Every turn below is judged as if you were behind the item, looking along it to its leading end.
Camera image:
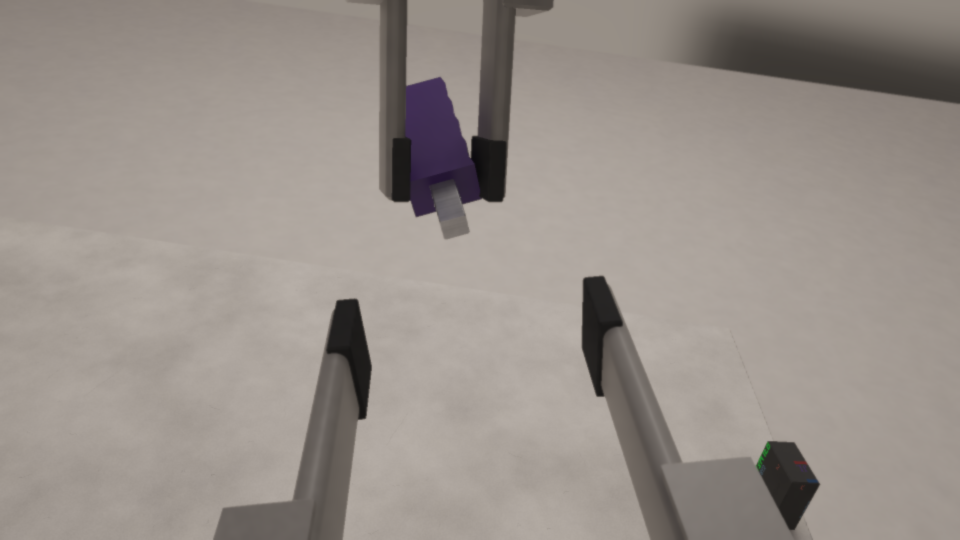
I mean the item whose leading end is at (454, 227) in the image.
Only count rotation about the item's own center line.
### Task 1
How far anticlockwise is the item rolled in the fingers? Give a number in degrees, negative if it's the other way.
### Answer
-19.7
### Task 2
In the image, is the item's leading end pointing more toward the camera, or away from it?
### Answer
Toward
